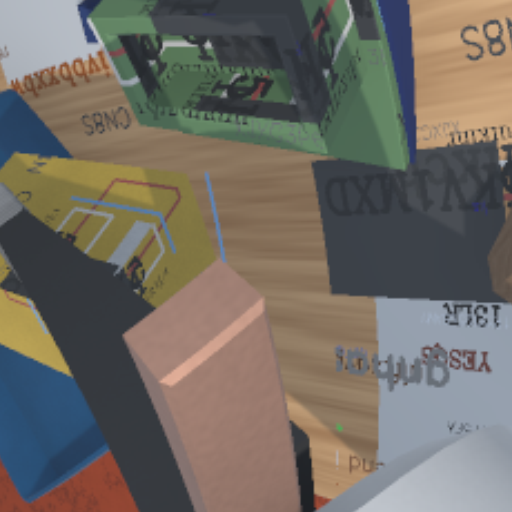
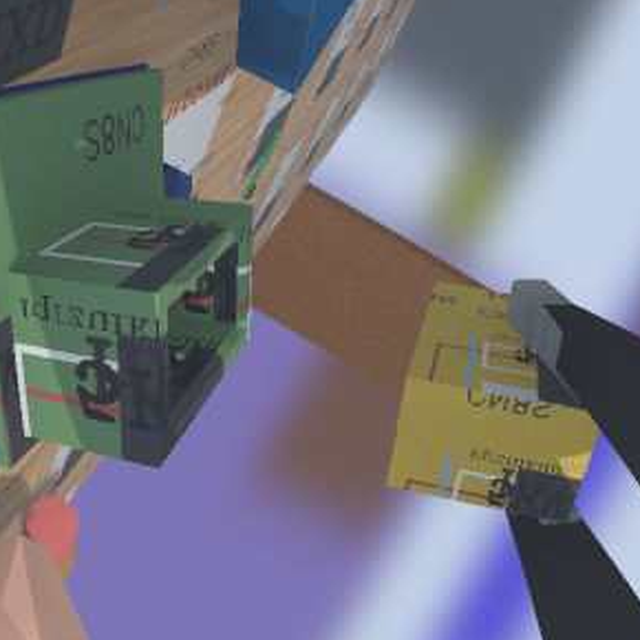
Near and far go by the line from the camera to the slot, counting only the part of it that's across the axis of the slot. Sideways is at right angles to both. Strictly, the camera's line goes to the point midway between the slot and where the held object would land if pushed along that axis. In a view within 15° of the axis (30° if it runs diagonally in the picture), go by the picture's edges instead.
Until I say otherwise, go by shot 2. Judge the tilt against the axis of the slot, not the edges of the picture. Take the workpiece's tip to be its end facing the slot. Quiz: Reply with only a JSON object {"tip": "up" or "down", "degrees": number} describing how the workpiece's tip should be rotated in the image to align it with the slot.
{"tip": "down", "degrees": 3}

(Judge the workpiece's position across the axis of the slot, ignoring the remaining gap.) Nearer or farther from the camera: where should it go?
farther

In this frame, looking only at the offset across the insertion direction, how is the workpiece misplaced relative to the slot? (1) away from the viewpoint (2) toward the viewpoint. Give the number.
2

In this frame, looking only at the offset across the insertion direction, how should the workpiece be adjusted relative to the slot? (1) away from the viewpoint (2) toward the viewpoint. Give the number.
1

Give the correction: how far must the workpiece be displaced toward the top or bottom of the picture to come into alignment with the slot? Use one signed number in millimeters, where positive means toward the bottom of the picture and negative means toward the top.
-4.5 mm

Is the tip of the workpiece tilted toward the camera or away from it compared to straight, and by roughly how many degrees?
Away from the camera, 3°

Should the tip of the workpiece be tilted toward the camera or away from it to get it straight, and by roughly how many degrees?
Toward the camera, 3°

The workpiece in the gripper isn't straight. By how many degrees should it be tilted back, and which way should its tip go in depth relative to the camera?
3°, tip toward the camera
